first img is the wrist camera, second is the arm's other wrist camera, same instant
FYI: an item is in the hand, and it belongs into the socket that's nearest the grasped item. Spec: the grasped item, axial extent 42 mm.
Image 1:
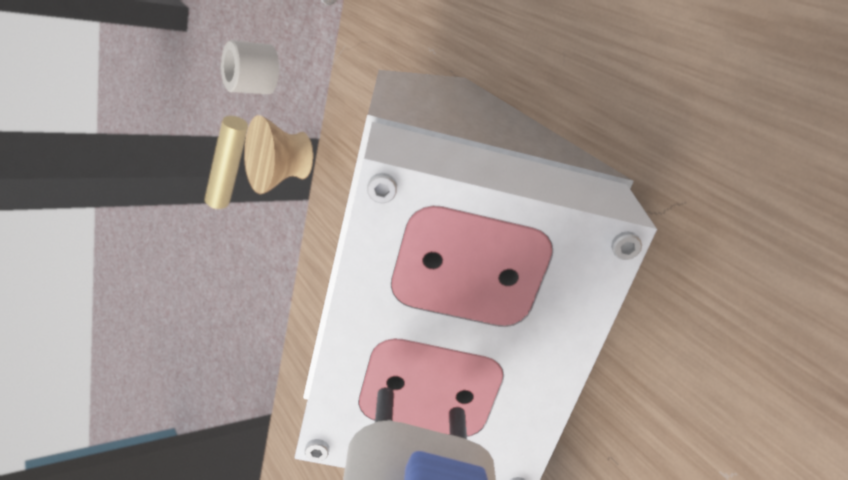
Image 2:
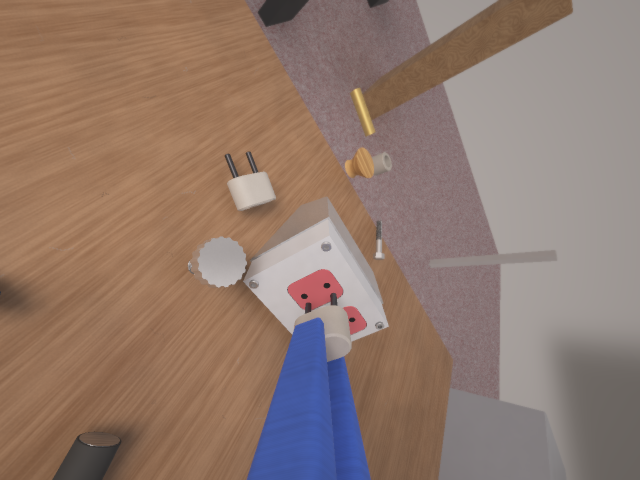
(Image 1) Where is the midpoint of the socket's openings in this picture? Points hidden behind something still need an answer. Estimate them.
(430, 390)
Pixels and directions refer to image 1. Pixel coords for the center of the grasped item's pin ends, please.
(421, 402)
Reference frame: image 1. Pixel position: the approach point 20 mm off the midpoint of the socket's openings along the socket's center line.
(431, 445)
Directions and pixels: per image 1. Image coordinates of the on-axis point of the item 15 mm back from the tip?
(421, 445)
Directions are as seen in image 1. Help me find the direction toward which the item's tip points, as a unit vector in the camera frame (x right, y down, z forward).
[0.00, -0.46, 0.89]
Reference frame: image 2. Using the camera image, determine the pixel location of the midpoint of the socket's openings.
(315, 291)
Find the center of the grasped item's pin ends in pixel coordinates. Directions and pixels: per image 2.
(320, 299)
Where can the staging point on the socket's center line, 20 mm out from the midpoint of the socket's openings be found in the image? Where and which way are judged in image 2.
(314, 311)
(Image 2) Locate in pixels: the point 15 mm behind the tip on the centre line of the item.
(320, 315)
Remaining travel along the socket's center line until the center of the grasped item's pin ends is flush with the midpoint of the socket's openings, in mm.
8 mm
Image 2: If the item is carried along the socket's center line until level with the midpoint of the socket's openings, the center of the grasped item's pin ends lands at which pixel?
(320, 291)
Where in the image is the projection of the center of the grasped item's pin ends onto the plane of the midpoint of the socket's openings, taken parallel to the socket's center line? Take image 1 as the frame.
(421, 380)
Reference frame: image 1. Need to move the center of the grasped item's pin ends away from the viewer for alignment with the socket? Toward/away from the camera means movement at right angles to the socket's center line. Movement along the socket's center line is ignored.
yes
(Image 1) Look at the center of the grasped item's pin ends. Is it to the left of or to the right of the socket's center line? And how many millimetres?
left, 2 mm
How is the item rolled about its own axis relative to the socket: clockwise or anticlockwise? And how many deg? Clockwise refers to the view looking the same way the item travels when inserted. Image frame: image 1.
clockwise, 5°
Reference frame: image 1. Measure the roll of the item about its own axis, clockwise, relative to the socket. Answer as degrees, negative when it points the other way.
5
